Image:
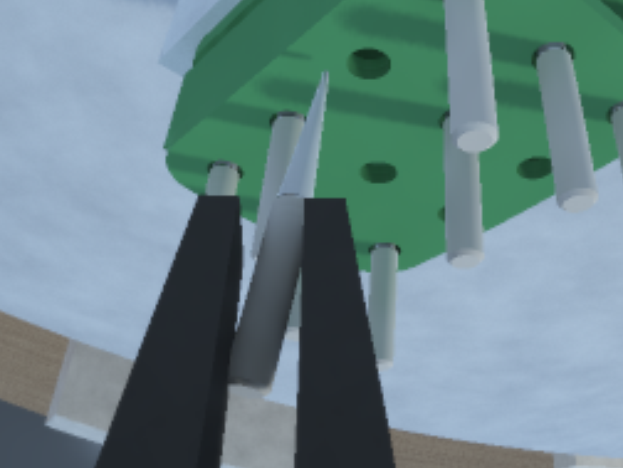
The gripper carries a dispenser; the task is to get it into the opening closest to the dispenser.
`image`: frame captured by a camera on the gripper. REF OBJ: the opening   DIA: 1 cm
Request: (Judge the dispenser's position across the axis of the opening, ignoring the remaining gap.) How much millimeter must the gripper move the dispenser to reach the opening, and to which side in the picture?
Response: 9.2 mm to the right
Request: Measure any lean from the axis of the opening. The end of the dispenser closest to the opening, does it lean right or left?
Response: It leans right.
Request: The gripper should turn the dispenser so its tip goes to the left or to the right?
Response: So the tip goes to the left.
